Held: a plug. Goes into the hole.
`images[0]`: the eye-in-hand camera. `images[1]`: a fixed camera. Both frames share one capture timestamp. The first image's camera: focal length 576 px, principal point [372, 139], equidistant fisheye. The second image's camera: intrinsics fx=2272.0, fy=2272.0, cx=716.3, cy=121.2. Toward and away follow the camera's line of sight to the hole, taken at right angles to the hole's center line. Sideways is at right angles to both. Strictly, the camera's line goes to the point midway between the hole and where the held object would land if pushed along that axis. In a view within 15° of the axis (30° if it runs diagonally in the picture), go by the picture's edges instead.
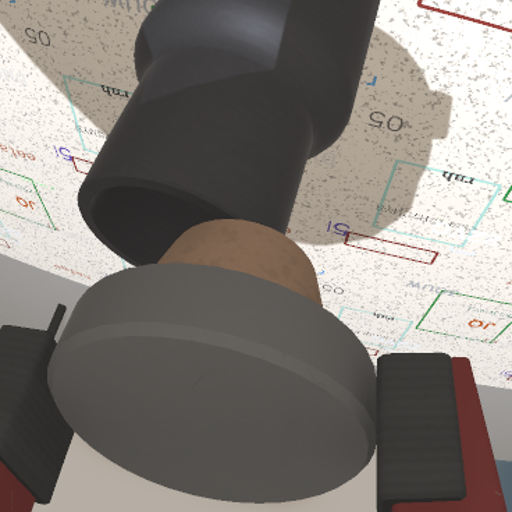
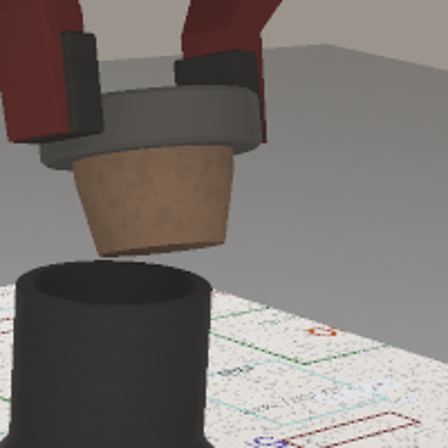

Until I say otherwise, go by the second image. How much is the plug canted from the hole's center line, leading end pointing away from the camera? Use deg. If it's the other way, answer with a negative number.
-18

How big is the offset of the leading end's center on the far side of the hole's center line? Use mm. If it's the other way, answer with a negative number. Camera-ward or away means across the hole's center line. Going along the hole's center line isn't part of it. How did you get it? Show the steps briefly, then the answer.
The second image: leading end at [162, 249], hole at [115, 283]
The first image: leading end at [241, 278], hole at [172, 242]
Let g be the gap along the axis, d the offset away from the second image's camera, and s the offset to the right in the second image
s ≈ 8.4 mm
In the second image it looks 6.8 mm out along the axis: 0.97 g + 0.25 d = 6.8
In the first image it looks 1.0 mm out along the axis: 0.9 g - 0.39 d + 0.18 s = 1.0
Solving: g = 4.2 mm, d = 11.0 mm
=> 11.0

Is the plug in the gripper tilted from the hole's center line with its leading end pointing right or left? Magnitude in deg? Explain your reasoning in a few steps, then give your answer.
Leading end at [162, 249]
20 mm back along its center line: [152, 146]
If it were straight, that would be at [167, 147]
The difference has a component of 15.3 px left
At about 5.35 px/mm, that's 15.3 / 5.35 = 2.9 mm
Its back end leans asin(2.9 / 20) = 8° that way, so its leading end points right
=> Right, 8 degrees
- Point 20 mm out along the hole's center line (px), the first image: [130, 351]
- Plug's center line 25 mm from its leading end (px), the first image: [210, 413]
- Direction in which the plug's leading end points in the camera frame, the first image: [0.00, -0.51, 0.86]
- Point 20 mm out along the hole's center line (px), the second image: [120, 179]
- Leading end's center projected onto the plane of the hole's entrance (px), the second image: [161, 270]
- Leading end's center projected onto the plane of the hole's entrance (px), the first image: [248, 256]

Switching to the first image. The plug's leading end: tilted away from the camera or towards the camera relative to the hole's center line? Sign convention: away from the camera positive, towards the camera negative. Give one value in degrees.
20

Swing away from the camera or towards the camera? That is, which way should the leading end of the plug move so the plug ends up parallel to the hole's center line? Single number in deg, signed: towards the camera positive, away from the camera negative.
20

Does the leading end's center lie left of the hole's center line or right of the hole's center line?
Right

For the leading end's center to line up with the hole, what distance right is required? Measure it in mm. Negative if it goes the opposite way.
-12.5

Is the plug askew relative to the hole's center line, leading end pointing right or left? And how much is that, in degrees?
Left, 1 degree

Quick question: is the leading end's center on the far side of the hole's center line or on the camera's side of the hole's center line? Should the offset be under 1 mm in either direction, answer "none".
Camera's side

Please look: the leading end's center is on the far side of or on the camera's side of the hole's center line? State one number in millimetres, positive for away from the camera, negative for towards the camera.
-5.6
